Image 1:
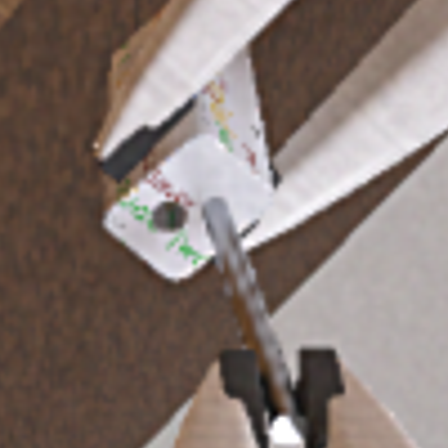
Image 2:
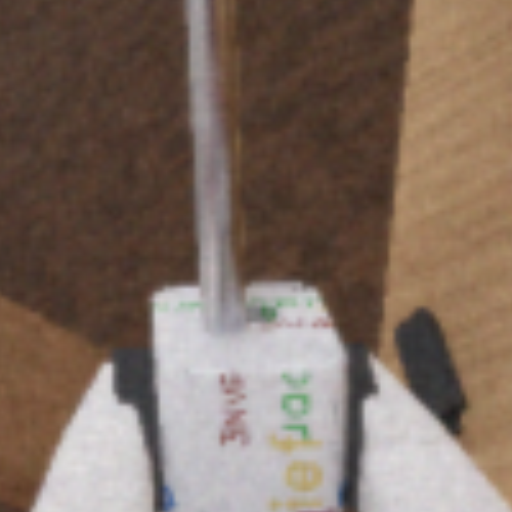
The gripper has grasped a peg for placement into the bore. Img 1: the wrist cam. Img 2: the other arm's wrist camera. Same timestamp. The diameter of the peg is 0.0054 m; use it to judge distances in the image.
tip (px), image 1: [215, 209]
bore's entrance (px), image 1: [169, 217]
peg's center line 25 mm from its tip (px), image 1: [237, 275]
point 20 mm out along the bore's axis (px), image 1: [171, 274]
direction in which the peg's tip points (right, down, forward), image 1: [-0.05, -0.49, 0.87]
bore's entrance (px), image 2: [253, 313]
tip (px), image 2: [224, 326]
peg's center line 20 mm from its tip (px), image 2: [218, 179]
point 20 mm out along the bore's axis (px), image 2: [252, 166]
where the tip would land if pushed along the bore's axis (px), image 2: [224, 337]
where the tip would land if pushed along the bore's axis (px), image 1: [214, 205]
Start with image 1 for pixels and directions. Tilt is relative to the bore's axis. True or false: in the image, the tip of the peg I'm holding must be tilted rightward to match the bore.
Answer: True
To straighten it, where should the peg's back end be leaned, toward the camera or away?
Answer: It should be leaned away from the camera.
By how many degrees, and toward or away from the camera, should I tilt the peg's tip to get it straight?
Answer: 3 degrees, toward the camera.
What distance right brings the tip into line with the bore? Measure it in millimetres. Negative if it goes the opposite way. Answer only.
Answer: -9
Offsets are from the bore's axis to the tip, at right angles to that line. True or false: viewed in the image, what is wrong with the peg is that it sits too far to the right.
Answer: True
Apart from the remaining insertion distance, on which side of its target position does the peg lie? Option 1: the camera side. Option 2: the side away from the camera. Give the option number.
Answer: 1
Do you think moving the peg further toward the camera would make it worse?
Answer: Yes
